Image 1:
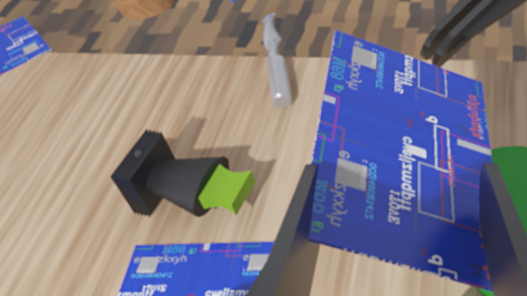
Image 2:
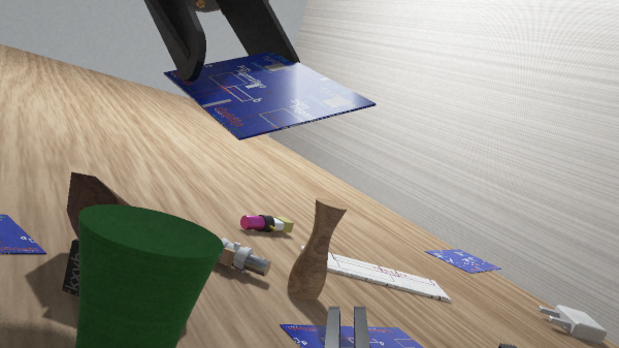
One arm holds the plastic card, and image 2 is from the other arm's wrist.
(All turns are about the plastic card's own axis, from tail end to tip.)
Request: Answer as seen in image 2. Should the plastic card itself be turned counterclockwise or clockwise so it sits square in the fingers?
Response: Clockwise

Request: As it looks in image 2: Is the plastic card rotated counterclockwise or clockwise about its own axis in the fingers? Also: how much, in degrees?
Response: Counterclockwise, 23.1 deg
